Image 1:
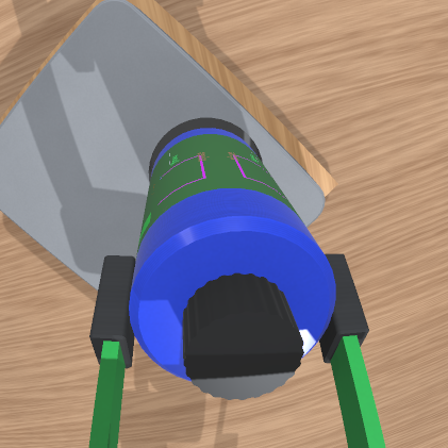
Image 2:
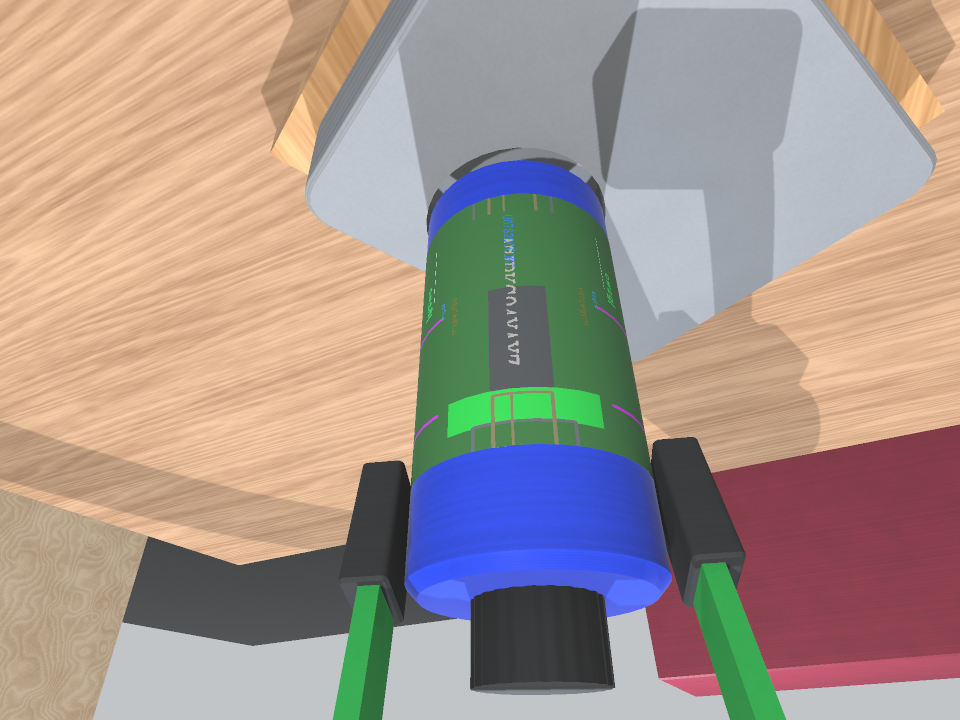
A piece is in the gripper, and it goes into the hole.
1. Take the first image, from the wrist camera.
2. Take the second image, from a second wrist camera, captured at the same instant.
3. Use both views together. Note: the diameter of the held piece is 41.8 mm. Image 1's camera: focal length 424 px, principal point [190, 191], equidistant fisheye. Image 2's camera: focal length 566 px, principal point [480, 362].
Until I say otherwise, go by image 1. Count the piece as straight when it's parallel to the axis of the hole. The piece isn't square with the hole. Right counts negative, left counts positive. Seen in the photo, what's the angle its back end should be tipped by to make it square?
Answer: 1.8°
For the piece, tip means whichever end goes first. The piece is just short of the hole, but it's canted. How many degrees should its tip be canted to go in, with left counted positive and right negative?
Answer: -1.8°
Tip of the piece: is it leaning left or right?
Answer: Left.
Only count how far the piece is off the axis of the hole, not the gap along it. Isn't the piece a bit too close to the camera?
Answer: No
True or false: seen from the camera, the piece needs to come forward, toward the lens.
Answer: True
